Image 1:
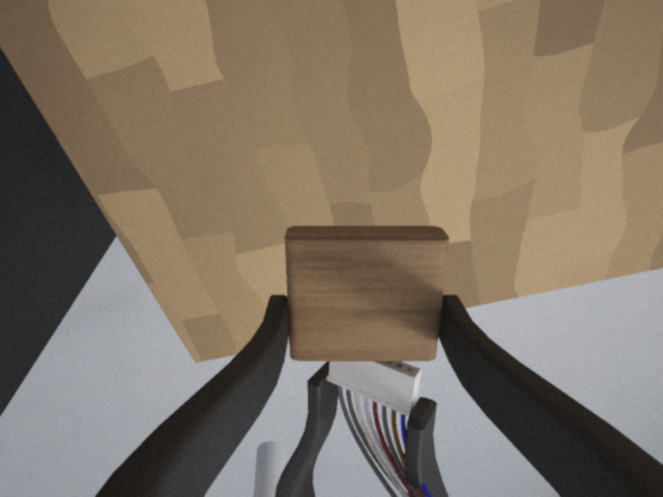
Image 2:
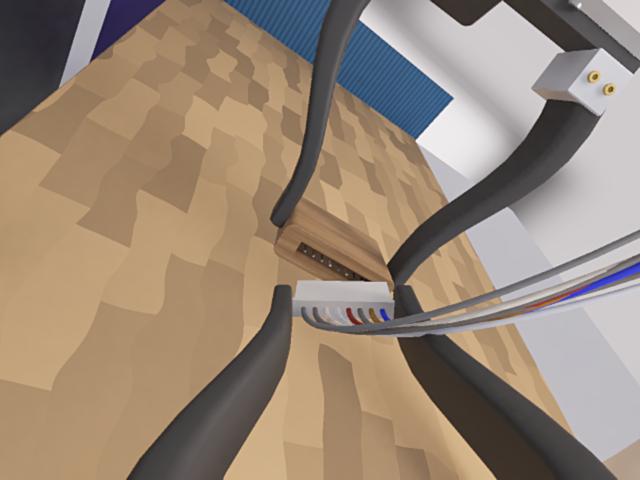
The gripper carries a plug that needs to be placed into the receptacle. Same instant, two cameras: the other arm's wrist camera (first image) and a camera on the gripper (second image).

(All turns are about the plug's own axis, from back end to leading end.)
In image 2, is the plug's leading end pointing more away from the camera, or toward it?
Away
